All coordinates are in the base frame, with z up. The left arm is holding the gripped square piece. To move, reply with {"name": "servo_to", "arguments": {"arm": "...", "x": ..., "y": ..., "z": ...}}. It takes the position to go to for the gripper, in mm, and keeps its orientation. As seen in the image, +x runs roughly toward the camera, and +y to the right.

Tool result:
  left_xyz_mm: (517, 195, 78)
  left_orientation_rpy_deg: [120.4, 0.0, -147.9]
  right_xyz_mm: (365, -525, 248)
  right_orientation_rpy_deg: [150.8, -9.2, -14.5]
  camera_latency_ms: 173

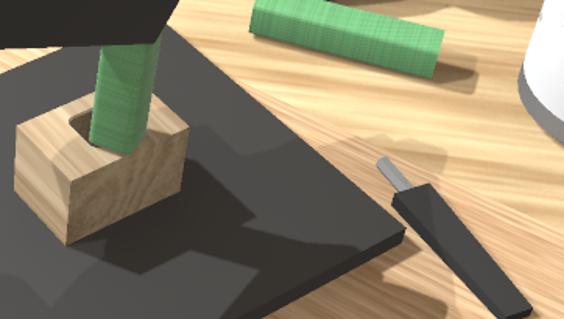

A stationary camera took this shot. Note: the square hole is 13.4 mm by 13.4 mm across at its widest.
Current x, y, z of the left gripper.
(517, 195, 78)
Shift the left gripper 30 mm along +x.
{"name": "servo_to", "arguments": {"arm": "left", "x": 547, "y": 195, "z": 78}}
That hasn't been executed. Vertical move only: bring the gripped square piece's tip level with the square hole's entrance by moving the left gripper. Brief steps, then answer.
Now at (517, 195, 78)
Move by (0, 0, -1)
x: 517 + 0 = 517
y: 195 + 0 = 195
z: 78 - 1 = 77
Answer: {"name": "servo_to", "arguments": {"arm": "left", "x": 517, "y": 195, "z": 77}}
